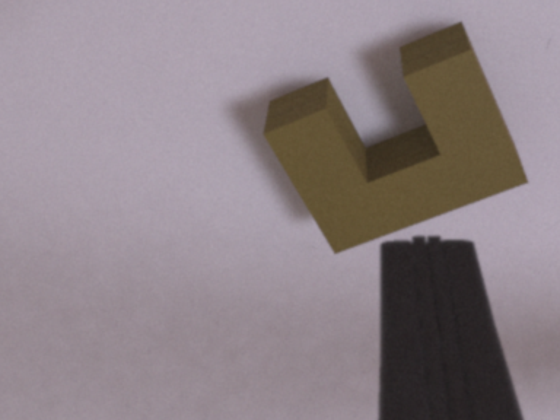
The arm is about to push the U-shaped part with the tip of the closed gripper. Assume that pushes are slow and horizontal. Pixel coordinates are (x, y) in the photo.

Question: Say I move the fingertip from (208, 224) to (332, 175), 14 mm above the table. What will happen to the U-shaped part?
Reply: It slides along with almost no turn.
